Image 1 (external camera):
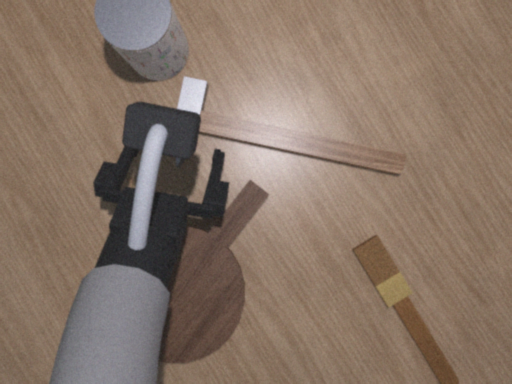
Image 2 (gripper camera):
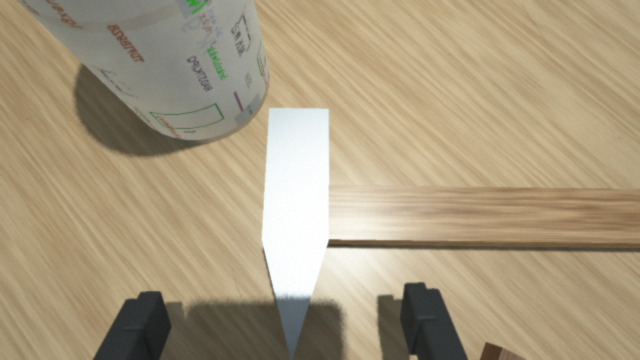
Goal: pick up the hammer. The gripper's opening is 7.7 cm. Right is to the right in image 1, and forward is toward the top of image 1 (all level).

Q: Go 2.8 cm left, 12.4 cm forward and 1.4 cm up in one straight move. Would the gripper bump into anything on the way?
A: Yes.
